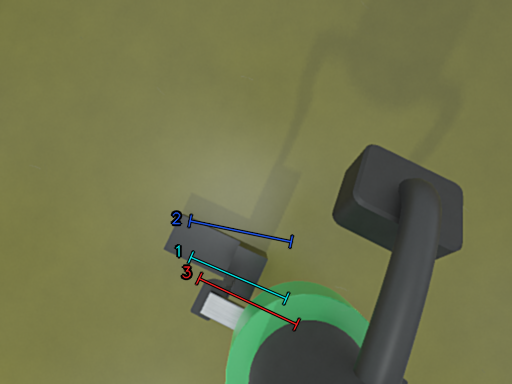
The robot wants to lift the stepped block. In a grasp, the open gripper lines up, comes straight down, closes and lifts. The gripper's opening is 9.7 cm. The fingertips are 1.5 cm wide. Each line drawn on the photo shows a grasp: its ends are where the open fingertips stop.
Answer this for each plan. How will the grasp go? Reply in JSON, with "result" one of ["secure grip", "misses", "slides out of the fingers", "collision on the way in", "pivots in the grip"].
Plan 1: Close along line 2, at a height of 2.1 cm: {"result": "misses"}
